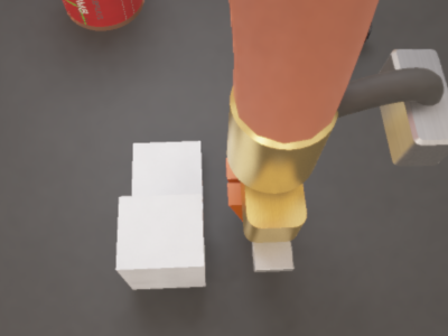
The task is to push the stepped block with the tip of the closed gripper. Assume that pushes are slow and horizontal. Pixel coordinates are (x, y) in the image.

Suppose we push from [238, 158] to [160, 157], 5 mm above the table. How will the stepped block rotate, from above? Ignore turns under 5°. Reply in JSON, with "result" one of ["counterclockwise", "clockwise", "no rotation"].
{"result": "counterclockwise"}
